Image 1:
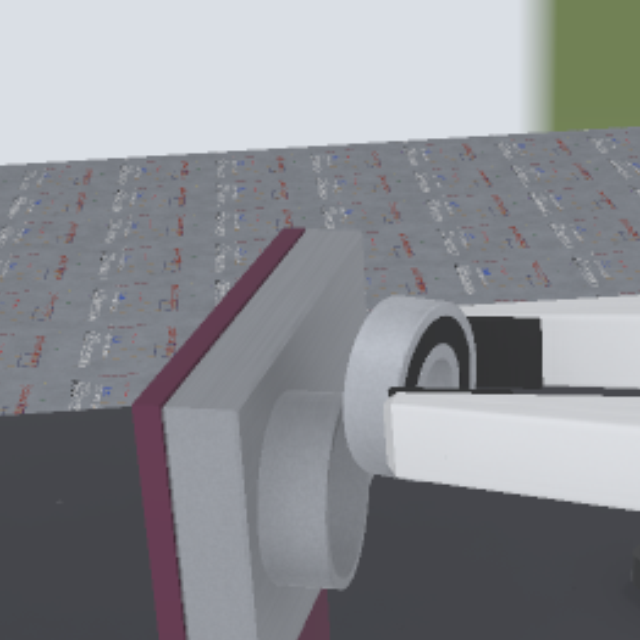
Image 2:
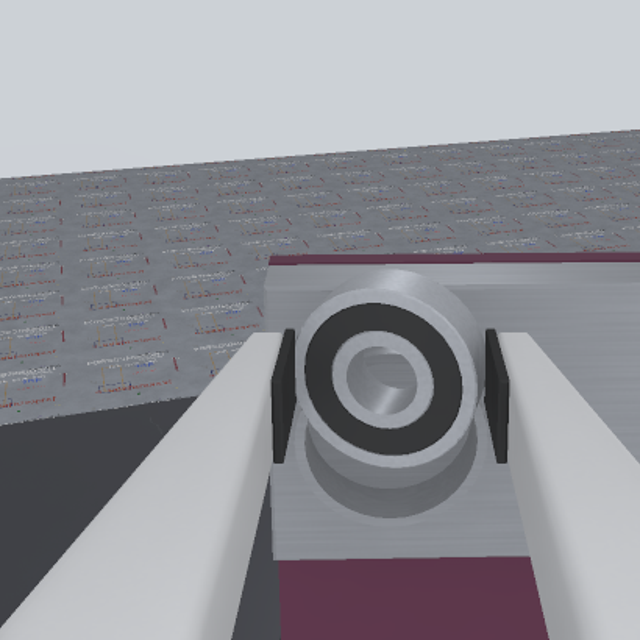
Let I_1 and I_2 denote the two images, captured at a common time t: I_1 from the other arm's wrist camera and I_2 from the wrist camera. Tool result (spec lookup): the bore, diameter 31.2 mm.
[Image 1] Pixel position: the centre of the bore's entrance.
(348, 491)

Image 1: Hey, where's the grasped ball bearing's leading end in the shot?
(387, 385)

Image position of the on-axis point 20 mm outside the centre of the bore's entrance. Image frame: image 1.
(460, 498)

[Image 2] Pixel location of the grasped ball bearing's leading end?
(397, 356)

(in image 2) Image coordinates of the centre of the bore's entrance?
(391, 442)

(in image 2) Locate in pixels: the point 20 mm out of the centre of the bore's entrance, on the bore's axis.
(394, 507)

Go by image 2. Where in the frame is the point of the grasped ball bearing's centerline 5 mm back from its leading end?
(389, 368)

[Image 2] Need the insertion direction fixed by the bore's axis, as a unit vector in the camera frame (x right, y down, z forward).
[-0.03, -0.25, 0.97]

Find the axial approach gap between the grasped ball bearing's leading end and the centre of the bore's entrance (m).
0.0076

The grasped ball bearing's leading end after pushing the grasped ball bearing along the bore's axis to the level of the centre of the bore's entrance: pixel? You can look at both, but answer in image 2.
(395, 337)

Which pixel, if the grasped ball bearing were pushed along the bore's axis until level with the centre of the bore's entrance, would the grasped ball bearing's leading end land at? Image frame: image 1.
(344, 383)

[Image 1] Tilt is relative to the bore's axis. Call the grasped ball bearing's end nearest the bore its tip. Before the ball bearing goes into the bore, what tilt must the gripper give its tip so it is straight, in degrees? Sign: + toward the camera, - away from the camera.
+16°

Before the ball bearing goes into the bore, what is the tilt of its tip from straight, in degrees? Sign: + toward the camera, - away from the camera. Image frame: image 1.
-16°

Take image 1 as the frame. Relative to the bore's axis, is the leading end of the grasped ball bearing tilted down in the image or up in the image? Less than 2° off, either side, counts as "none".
Up

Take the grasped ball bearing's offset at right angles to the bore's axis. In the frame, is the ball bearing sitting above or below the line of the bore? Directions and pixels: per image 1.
Above

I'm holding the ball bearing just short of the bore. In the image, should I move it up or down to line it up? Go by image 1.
down

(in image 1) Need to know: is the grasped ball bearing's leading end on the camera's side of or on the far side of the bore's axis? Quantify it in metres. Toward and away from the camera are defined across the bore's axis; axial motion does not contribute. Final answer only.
0.0082 m to the camera's side
